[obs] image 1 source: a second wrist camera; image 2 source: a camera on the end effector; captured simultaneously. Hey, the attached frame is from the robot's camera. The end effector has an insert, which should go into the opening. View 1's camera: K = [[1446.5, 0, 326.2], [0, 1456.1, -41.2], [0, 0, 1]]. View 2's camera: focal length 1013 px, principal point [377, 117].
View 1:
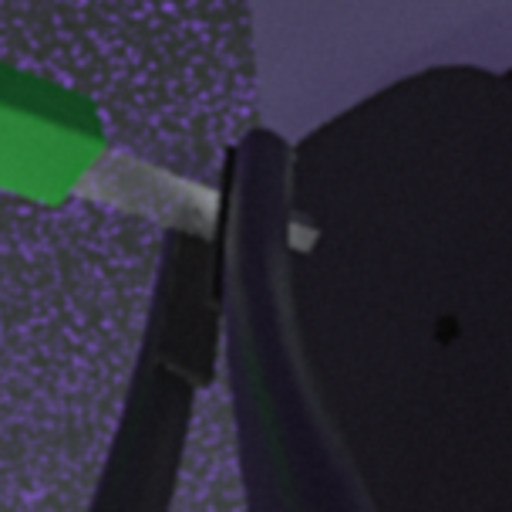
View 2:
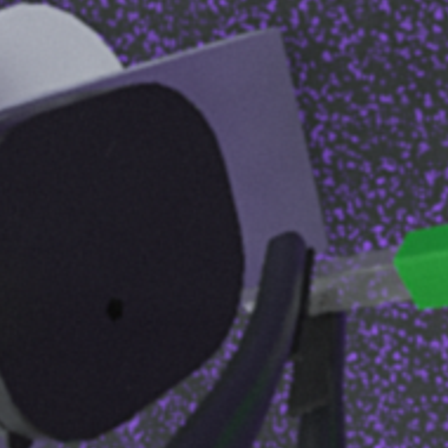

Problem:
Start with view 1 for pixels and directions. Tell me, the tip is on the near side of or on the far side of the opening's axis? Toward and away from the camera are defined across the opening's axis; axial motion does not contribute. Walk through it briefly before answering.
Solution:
View 1: tip at [307, 235], opening at [446, 328]
View 2: tip at [248, 299], opening at [115, 309]
Let g be the gap along the axis, d the offset away from view 1's camera, and s the offset downward in view 1
s ≈ -2.3 mm
In view 1 it looks 17.0 mm out along the axis: 0.65 g + 0.76 d + 0.01 s = 17.0
In view 2 it looks -1.1 mm across the axis (down is positive): -0.94 d - 0.34 s = -1.1
Solving: g = 23.8 mm, d = 2.0 mm
Answer: Far side

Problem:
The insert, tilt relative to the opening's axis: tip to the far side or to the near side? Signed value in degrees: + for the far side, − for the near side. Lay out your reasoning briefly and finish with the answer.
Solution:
Tip at [307, 235]
30 mm back along its center line: [66, 148]
If it were straight, that would be at [92, 128]
The difference has a component of 16.9 px to the far side
At about 6.1 px/mm, that's 16.9 / 6.1 = 2.8 mm
Its back end leans asin(2.8 / 30) = 5° that way, so its tip points to the near side
Answer: -5

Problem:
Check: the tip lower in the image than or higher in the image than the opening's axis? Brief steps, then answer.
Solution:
Tip at [307, 235], opening at [446, 328]
Gap along the axis ≈ 23.8 mm
Pushed straight in, it lands at [442, 303]
Its miss has a component of 21.1 px toward the top of the picture
Scale that way ≈ 8.99 px/mm
Offset = 21.1 / 8.99 = 2.3 mm
Answer: Higher

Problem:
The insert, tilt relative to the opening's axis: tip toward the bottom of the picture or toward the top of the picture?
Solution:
Up

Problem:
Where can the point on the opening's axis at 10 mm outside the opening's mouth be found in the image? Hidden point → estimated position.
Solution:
[392, 302]

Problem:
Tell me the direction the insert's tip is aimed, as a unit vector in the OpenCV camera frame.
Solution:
[0.73, 0.38, 0.57]

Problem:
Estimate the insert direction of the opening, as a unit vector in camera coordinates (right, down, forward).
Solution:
[0.64, 0.44, 0.62]

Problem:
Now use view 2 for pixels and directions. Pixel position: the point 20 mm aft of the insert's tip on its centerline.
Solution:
[359, 280]

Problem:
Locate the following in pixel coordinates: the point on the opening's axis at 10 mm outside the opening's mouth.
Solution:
[163, 308]

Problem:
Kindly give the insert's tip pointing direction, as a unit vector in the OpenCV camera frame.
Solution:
[-0.83, 0.23, 0.51]

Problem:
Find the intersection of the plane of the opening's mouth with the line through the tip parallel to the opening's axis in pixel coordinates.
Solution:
[128, 302]

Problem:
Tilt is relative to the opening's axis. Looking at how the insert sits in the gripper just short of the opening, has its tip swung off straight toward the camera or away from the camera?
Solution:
Its tip has swung 3° away from the camera.

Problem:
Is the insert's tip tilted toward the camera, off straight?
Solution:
No.
